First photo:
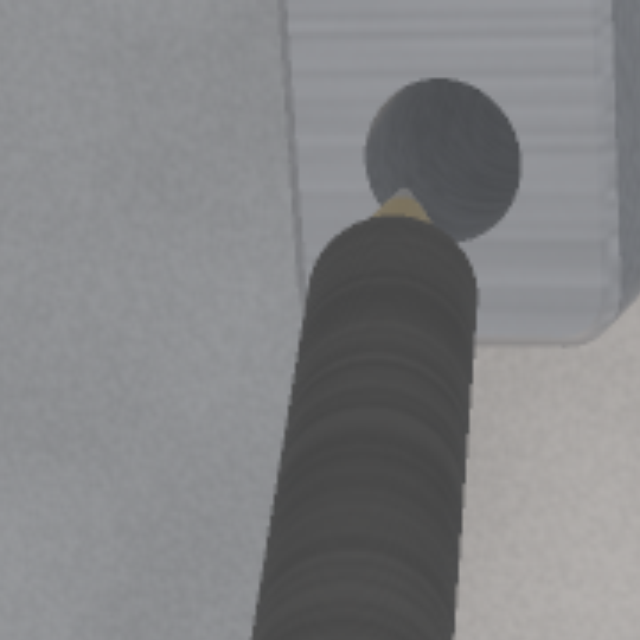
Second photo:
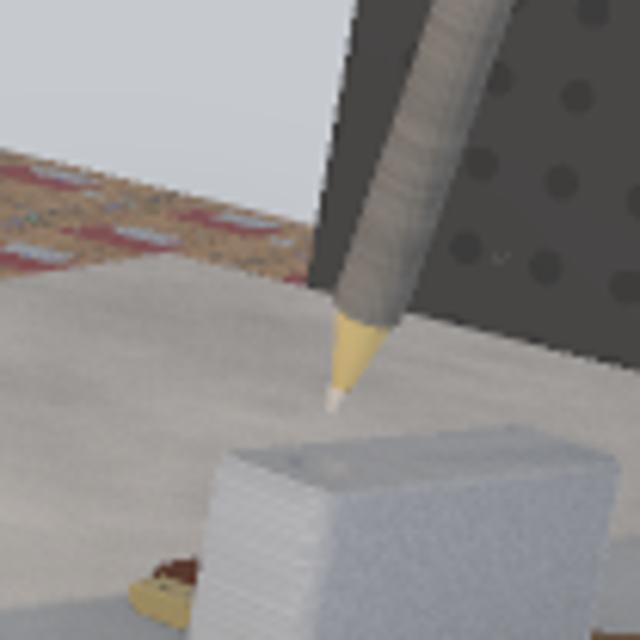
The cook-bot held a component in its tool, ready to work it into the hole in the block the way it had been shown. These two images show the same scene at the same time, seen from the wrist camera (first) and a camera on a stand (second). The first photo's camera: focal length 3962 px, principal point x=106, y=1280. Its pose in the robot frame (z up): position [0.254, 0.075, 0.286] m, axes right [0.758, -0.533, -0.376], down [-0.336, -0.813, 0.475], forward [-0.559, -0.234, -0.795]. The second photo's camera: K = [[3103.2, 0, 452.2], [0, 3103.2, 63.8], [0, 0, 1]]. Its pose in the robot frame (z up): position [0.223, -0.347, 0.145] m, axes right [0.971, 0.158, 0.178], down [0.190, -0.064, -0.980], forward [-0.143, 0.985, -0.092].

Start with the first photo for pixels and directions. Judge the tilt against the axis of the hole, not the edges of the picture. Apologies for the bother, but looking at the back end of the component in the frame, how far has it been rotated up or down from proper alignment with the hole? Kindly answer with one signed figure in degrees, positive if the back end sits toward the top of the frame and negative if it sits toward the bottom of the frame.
-5°
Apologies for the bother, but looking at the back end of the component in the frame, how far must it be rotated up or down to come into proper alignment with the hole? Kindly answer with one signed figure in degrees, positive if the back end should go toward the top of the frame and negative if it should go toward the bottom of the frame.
+5°
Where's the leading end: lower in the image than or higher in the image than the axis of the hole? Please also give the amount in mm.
lower, 0.2 mm
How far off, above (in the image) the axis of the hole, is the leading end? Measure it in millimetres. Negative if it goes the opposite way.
-0.2
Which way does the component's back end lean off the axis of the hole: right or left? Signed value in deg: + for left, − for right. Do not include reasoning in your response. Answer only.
-16
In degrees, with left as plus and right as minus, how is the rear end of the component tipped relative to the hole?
-16°
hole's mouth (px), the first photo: x=442, y=161
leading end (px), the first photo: x=404, y=196
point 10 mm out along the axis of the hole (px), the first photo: x=391, y=203
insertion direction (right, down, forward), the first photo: [0.38, -0.48, 0.80]
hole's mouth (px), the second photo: x=323, y=466
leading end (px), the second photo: x=332, y=412
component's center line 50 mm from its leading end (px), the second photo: x=445, y=85
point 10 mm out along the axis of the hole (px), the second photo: x=336, y=395
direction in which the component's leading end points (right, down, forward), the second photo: [-0.31, 0.89, 0.34]
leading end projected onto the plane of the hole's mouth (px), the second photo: x=322, y=466
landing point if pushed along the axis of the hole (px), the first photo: x=443, y=164
